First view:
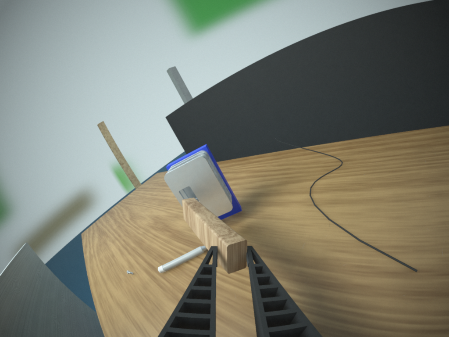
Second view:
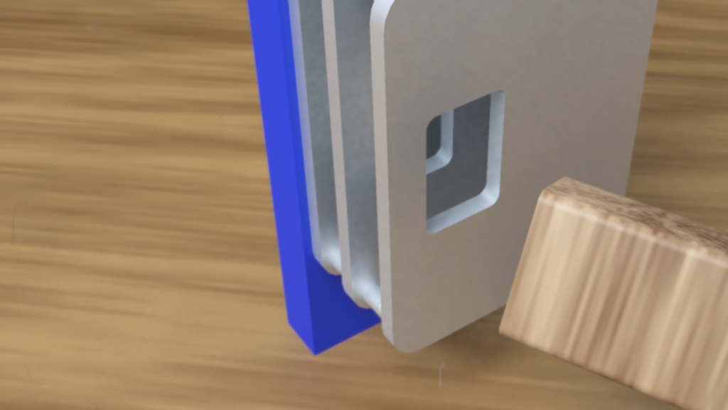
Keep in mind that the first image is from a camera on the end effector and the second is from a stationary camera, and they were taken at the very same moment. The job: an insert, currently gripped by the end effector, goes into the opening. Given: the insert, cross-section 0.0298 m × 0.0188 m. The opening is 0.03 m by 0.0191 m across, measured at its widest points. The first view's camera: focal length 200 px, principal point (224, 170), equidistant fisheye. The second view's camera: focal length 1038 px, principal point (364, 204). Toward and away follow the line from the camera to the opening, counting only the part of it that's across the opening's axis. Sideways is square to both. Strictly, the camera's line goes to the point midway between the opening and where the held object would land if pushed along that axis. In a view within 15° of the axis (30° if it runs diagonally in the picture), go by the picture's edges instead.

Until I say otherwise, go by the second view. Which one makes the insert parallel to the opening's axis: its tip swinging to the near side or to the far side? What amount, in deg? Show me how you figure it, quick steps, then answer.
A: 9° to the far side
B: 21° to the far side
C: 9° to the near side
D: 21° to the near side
If it were straight, the insert would be seen about 58° from end-on
It's seen about 79° from end-on
Its tail end leans 79 - 58 = 21° to the far side, so its tip points to the near side
So: B
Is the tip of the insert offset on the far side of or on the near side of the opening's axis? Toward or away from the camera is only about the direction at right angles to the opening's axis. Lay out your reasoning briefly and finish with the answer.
The second view: tip at (532, 254), opening at (464, 164)
The first view: tip at (189, 208), opening at (189, 196)
Let g be the gap along the axis, d the offset away from the second view's camera, and s the offset downward in the second view
s ≈ 4.7 mm
In the second view it looks 21.2 mm out along the axis: 0.79 g + 0.61 d - 0.01 s = 21.2
In the first view it looks 5.1 mm across the axis (right is positive): 0.99 d - 0.12 s = 5.1
Solving: g = 22.5 mm, d = 5.7 mm
So: Far side
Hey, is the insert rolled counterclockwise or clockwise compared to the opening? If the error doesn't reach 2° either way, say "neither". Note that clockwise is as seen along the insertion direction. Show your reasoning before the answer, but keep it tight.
Across its tip, its midline runs from (511, 323) to (554, 182)
Matched to the opening, that would run from (524, 305) to (541, 197)
So it's rolled about 28° clockwise
So: Clockwise
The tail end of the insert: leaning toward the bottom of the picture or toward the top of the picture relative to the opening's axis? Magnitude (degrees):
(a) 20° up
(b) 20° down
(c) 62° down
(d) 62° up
a
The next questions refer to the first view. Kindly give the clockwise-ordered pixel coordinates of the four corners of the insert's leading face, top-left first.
(181, 199), (195, 197), (196, 217), (183, 219)
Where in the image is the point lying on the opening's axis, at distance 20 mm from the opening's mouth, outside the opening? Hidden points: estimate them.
(187, 203)
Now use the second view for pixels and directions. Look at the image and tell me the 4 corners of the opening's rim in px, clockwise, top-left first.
(426, 120), (505, 86), (498, 202), (426, 237)
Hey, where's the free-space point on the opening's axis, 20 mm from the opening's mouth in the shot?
(528, 218)
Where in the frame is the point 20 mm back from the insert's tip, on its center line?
(632, 292)
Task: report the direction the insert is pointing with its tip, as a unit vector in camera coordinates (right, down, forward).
[-0.87, -0.33, 0.36]
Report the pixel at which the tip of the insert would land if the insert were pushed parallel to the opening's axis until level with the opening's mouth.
(462, 192)
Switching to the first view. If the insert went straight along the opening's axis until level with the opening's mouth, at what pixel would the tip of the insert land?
(191, 200)
